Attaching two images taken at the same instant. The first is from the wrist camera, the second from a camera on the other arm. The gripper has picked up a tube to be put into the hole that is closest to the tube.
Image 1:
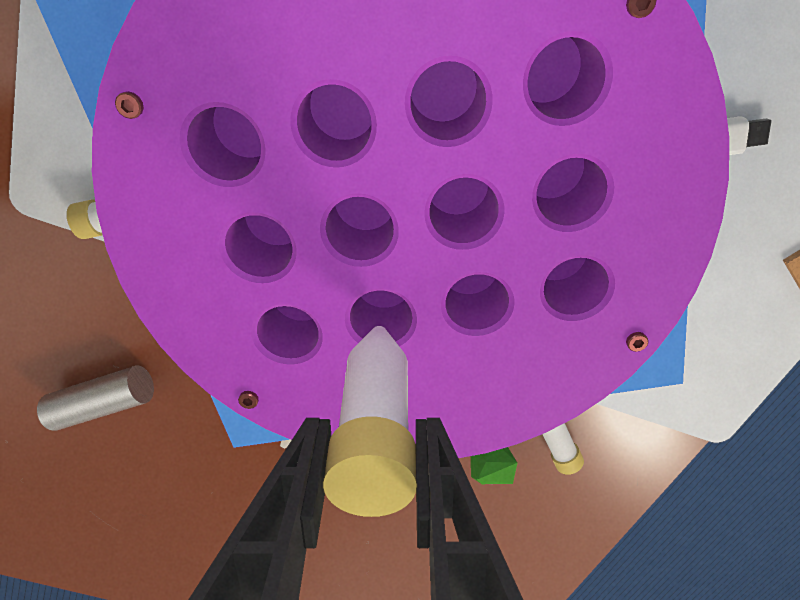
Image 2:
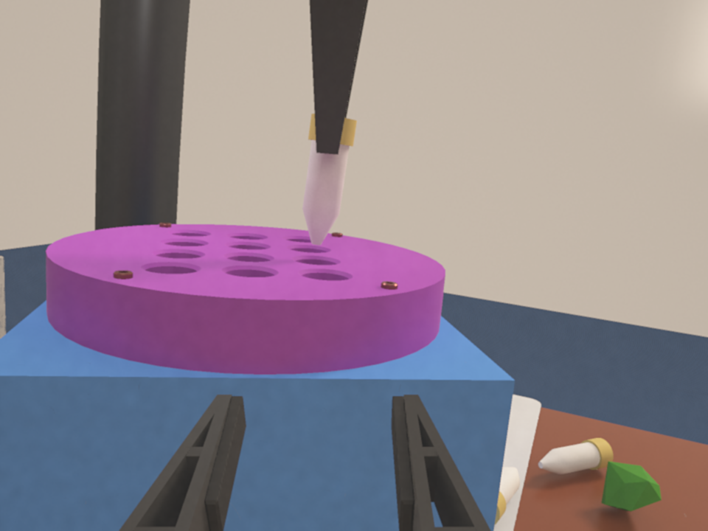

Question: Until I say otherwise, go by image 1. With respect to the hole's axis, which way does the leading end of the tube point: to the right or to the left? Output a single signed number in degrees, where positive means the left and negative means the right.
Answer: 1

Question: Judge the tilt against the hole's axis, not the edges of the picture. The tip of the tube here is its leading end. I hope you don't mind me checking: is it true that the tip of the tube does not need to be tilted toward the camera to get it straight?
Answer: Yes
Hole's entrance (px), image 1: (380, 320)
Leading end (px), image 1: (379, 331)
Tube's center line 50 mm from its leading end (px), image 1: (371, 472)
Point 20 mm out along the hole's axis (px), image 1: (377, 359)
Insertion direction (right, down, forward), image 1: [0.00, -0.48, 0.88]
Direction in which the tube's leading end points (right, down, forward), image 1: [-0.01, -0.54, 0.84]
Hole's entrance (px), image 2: (316, 260)
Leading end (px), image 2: (316, 244)
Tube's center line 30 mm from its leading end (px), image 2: (326, 174)
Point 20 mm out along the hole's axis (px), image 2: (319, 214)
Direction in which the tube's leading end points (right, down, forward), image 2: [-0.15, 0.97, 0.18]
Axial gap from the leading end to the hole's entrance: 7 mm
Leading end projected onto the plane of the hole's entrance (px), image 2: (315, 260)
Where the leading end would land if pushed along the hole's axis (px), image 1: (380, 318)

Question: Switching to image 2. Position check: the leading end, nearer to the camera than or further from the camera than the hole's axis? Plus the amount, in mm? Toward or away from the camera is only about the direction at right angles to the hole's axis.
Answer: 0 mm
